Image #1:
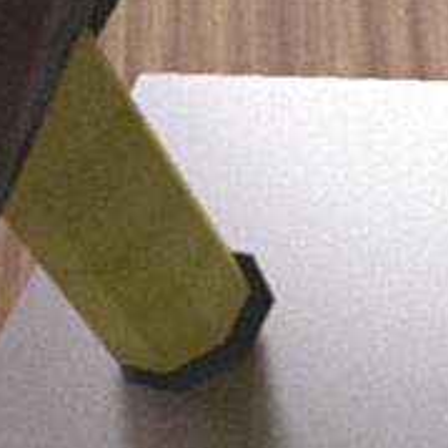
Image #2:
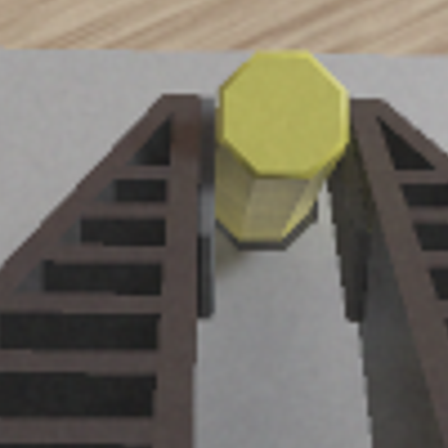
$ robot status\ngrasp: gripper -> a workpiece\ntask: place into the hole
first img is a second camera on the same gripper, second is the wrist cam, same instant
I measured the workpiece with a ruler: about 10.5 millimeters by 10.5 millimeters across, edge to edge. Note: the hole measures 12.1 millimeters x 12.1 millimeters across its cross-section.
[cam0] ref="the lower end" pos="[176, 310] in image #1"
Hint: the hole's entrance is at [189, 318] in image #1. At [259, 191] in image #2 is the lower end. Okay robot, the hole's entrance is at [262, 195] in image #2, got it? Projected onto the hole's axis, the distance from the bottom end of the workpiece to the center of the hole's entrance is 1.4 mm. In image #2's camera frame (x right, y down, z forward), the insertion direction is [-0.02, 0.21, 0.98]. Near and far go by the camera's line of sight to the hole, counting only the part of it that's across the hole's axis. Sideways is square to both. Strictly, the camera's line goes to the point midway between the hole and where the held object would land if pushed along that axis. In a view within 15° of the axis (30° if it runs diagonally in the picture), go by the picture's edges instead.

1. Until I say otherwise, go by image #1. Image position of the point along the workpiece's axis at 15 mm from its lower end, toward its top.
[84, 181]
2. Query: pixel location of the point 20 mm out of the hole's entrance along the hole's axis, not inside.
[63, 142]
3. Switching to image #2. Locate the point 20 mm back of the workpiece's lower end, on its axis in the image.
[268, 161]
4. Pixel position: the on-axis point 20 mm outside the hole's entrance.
[271, 165]
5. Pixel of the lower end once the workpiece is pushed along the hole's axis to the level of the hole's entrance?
[258, 193]
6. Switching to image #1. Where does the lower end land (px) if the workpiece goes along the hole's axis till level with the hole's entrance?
[184, 322]
